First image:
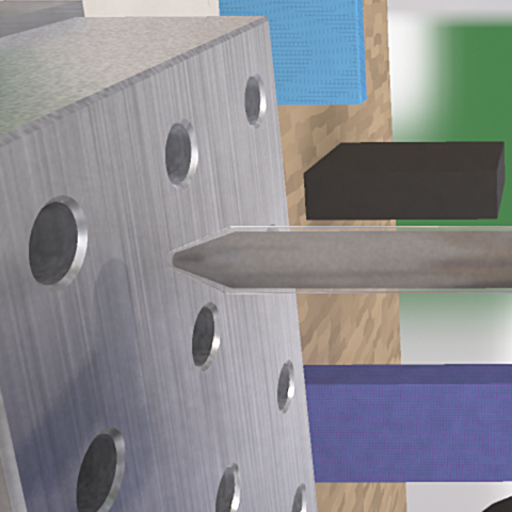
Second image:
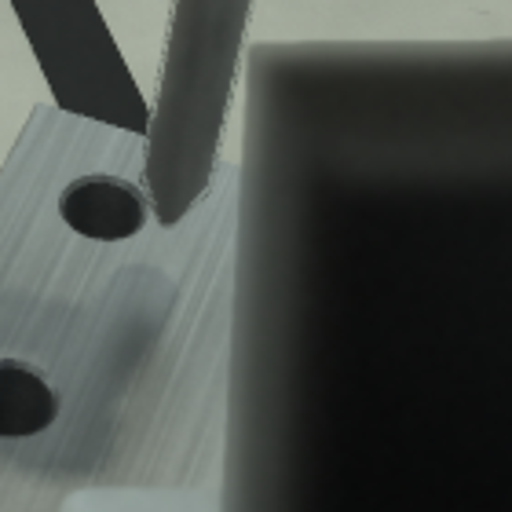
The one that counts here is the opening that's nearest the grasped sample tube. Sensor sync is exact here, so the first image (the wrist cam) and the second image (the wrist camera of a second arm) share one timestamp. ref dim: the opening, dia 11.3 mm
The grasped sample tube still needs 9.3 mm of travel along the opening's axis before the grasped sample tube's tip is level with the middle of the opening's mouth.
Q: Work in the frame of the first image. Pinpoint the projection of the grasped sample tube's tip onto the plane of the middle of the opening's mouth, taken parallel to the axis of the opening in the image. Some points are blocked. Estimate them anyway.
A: (109, 260)

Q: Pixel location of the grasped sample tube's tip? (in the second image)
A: (166, 223)

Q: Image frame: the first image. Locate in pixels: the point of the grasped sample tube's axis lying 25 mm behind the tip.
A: (334, 259)

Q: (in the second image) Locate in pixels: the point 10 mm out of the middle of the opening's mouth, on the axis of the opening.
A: (112, 158)

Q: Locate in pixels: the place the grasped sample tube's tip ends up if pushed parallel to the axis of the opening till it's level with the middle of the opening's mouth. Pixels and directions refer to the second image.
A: (157, 267)

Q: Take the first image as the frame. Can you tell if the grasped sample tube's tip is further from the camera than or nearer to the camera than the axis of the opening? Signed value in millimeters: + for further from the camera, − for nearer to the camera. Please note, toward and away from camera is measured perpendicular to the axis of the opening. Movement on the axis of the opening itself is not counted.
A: 12.9

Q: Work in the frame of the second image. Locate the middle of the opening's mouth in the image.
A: (103, 206)

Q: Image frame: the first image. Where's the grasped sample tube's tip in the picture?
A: (170, 259)

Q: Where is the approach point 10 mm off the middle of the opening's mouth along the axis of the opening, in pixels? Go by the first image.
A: (132, 242)

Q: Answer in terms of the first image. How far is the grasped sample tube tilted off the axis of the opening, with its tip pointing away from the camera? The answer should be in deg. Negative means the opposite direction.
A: 0

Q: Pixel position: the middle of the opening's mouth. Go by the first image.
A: (59, 243)

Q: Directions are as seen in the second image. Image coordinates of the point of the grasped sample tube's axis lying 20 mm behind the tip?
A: (188, 119)

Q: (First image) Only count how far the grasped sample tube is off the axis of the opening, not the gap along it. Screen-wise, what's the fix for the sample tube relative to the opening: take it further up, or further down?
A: Take it further up on the screen.

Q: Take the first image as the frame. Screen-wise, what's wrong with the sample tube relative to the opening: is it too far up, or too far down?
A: It's too far down on the screen.
